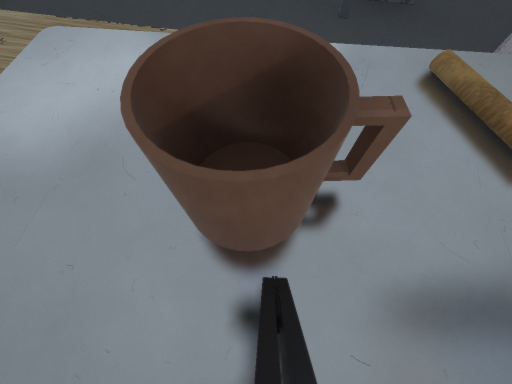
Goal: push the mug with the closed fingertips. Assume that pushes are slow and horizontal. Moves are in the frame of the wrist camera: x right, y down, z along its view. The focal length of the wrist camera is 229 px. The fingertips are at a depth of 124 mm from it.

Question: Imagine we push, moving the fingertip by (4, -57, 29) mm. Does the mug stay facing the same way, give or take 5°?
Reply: No
